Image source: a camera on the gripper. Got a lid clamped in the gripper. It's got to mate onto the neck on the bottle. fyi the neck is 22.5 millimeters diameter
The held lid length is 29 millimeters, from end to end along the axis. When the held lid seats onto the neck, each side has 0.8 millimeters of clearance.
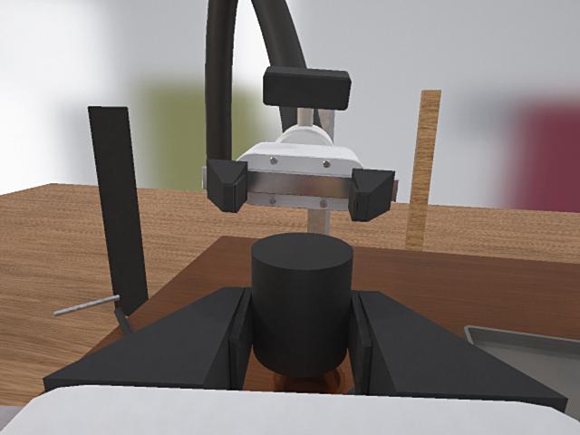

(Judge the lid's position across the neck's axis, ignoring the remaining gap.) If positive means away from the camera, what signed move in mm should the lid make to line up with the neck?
+1.8 mm
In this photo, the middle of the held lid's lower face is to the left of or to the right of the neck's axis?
Left
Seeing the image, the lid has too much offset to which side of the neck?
The left
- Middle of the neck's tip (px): (309, 377)
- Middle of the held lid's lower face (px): (299, 345)
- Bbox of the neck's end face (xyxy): [273, 353, 346, 404]
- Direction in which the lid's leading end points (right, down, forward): [-0.01, 0.96, 0.28]
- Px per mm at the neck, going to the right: 3.4
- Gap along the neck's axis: 11.9 mm
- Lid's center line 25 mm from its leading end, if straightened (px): (301, 264)
